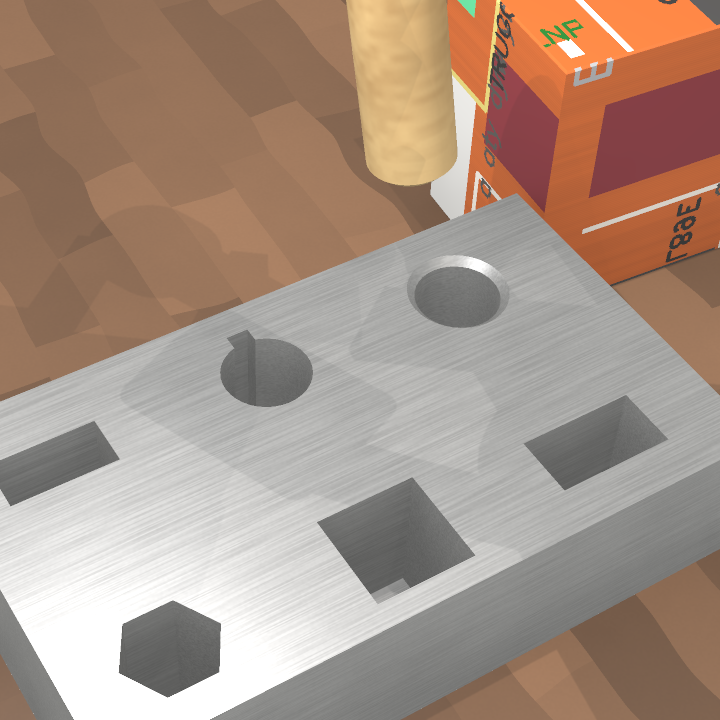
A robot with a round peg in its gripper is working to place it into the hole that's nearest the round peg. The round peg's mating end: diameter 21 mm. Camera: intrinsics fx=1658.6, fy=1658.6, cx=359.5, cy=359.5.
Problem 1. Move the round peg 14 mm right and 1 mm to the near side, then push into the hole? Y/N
No. Tilt the round peg's top 8 degrees right, pivoting on its bottom. Then make that move, and slide it straight in.
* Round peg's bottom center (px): [412, 162]
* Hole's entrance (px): [458, 290]
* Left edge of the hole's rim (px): [415, 286]
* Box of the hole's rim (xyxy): [415, 261, 501, 321]
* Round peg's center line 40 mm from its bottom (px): [397, 14]
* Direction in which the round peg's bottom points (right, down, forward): [0.10, 0.70, 0.71]
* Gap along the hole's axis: 39 mm
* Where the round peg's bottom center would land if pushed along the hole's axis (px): [402, 283]
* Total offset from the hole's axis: 14 mm
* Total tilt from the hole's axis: 8 degrees
